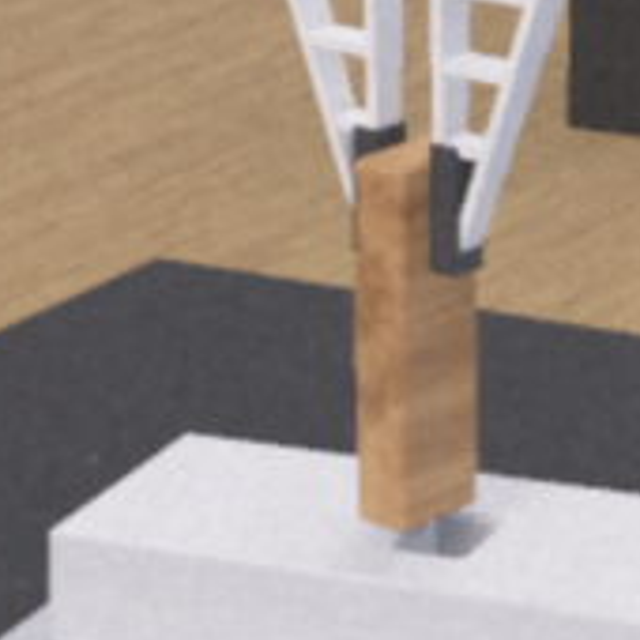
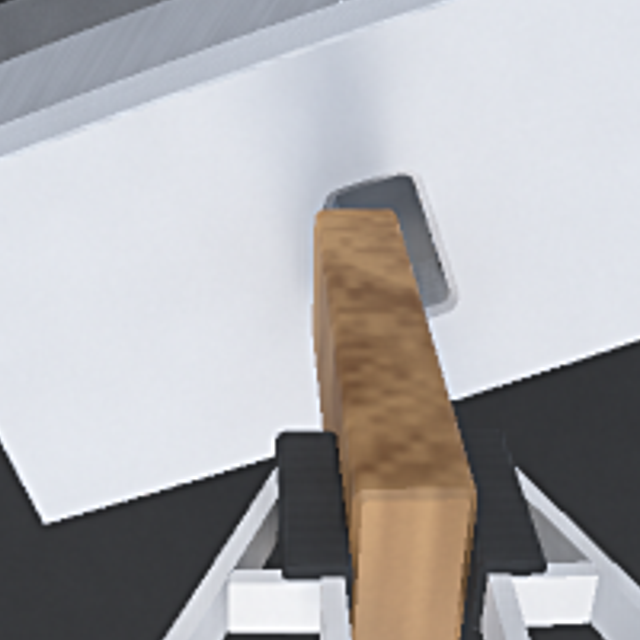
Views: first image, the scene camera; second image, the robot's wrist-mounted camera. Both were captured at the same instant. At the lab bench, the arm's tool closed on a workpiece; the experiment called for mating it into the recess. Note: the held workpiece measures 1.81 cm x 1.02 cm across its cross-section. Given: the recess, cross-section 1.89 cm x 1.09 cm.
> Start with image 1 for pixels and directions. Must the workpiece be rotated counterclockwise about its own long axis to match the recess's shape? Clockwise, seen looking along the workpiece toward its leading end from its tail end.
yes
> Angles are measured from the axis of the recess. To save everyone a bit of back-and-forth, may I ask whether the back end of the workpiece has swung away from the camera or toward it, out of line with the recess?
Toward
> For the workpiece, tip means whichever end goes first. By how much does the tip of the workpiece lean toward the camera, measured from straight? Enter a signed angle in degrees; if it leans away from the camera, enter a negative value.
-2°
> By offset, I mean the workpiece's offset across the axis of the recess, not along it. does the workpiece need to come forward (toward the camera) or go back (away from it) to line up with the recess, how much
forward, 2.2 mm
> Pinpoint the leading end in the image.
[417, 512]
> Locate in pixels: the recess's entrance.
[448, 533]
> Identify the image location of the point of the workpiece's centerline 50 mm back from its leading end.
[415, 217]
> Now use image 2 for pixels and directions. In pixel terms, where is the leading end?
[353, 273]
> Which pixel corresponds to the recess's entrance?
[392, 252]
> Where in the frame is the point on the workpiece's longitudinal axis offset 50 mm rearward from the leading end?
[396, 506]
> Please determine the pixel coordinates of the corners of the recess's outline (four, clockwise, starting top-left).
[329, 201], [411, 173], [453, 302], [374, 328]
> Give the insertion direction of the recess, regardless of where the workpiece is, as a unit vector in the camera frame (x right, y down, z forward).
[0.02, -0.41, 0.91]
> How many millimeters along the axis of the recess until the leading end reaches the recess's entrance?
2.8 mm
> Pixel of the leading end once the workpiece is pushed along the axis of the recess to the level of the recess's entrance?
[351, 265]
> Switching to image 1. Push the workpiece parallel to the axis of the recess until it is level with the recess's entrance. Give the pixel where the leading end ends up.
[416, 528]
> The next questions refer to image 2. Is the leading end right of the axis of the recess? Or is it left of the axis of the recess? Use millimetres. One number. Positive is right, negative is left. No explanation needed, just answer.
-5.5
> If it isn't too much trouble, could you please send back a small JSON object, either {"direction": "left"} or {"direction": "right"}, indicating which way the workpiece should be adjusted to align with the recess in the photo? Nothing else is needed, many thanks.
{"direction": "right"}
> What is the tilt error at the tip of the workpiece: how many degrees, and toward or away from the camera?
2° toward the camera
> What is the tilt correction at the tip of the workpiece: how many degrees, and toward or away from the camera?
2° away from the camera
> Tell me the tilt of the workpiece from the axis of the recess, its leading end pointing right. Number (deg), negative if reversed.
0
